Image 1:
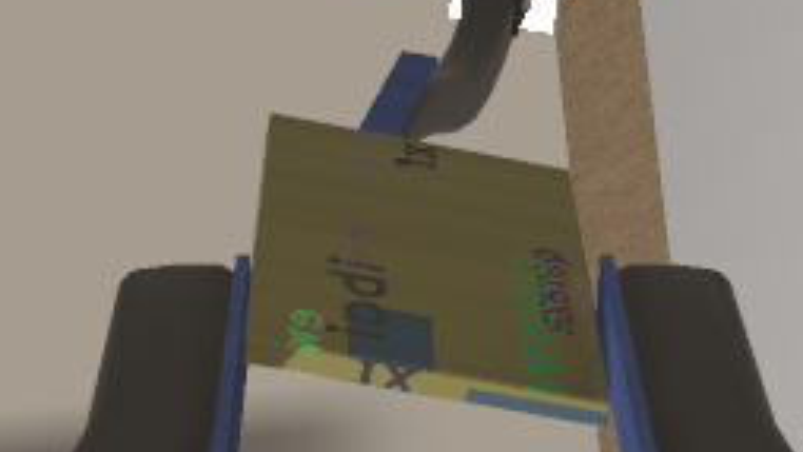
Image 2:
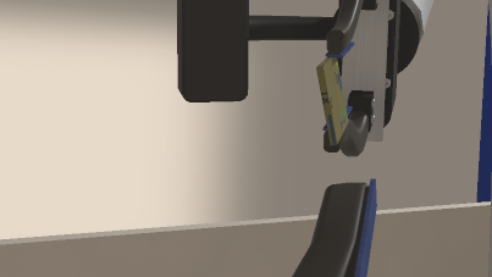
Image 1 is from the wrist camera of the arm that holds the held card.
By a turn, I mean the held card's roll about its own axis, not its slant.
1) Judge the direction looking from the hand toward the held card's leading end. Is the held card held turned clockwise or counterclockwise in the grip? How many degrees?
12° clockwise
